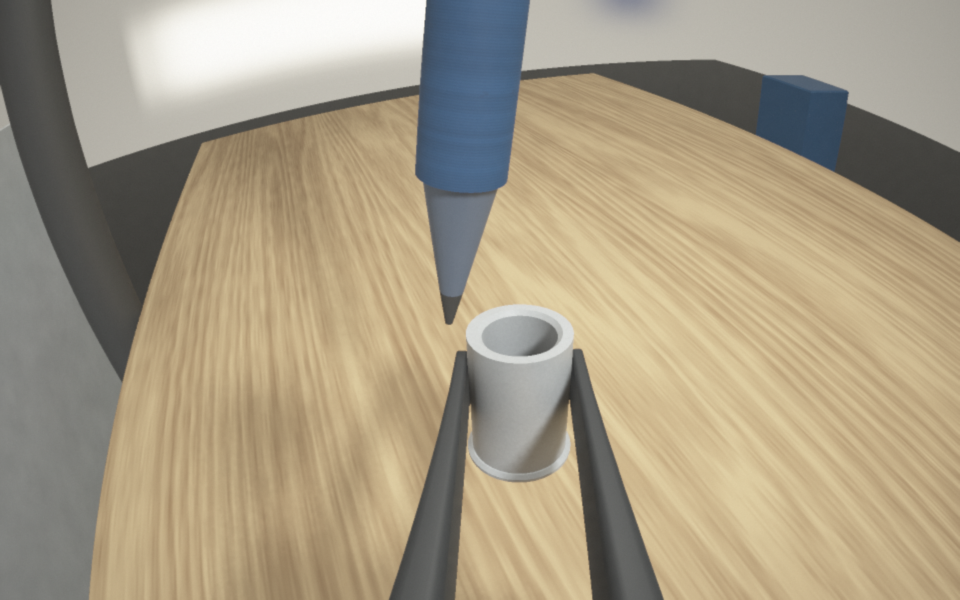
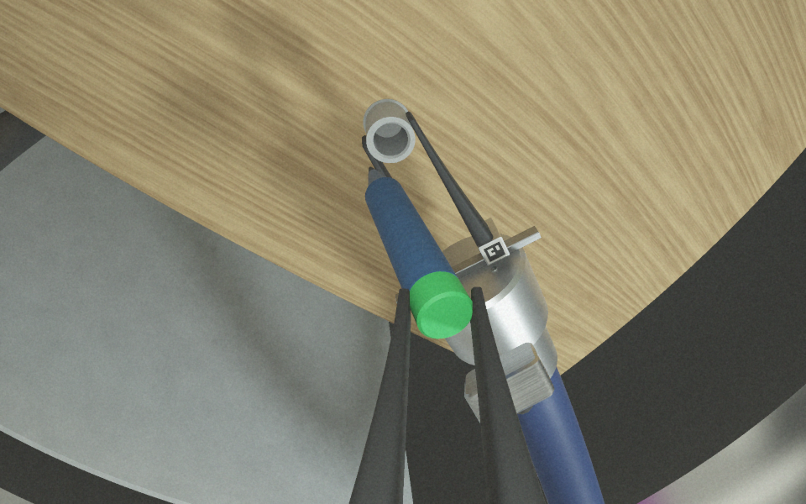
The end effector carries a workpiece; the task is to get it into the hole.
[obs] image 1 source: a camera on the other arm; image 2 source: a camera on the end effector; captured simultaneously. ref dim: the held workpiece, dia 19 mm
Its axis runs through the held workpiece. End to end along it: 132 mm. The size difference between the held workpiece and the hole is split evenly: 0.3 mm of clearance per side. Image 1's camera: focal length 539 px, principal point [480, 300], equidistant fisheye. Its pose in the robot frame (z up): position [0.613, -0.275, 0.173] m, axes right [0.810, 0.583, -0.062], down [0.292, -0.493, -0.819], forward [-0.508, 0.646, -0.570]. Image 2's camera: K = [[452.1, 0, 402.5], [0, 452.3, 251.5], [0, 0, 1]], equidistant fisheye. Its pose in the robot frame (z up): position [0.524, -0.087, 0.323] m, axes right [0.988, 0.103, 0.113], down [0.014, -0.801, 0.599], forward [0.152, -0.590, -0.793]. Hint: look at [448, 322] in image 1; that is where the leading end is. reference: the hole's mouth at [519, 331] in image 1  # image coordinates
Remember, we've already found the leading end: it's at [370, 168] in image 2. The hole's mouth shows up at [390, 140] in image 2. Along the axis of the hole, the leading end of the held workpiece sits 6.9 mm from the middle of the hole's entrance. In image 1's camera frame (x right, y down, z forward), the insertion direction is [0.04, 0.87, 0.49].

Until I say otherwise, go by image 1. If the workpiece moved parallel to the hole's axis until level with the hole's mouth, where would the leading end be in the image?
[450, 346]
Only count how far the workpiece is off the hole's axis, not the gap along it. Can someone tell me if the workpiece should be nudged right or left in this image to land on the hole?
It should be nudged right.
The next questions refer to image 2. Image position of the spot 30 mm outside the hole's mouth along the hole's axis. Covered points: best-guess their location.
[394, 158]
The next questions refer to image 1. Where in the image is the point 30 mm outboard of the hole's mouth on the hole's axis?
[519, 220]
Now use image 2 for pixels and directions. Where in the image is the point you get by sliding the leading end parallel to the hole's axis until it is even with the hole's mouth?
[370, 163]
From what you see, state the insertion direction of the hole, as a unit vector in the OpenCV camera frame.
[-0.09, -0.52, 0.85]
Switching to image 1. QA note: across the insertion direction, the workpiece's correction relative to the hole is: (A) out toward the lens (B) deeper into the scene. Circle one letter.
B
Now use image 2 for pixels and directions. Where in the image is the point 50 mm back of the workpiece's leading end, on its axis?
[389, 206]
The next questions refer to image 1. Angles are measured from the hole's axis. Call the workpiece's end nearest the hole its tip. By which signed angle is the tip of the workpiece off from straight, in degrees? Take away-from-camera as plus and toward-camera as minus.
+4.7°
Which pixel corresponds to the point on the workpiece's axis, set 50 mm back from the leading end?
[466, 116]
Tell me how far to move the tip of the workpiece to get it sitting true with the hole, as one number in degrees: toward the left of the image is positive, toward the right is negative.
-7.7°
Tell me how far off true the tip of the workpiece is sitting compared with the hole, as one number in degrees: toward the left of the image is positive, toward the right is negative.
7.7°
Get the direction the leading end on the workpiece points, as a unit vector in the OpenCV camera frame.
[-0.10, 0.82, 0.56]
